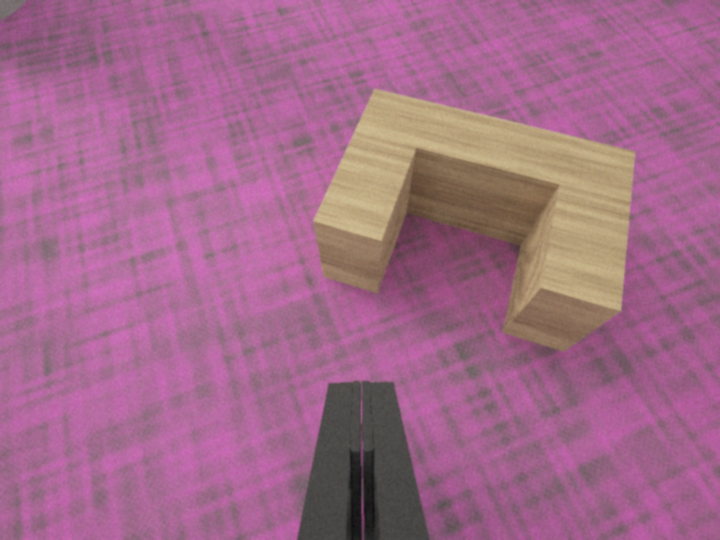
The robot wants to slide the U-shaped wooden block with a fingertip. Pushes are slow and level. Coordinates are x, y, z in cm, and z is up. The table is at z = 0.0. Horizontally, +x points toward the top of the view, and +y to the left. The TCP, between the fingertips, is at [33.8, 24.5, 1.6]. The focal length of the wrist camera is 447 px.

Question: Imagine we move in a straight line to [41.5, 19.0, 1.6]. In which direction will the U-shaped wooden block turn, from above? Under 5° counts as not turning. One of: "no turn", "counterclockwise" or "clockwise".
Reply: counterclockwise

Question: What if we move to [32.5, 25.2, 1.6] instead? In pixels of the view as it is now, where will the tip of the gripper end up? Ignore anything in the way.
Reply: [335, 474]

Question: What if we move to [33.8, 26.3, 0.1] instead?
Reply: [301, 425]

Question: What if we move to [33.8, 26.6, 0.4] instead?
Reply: [288, 423]
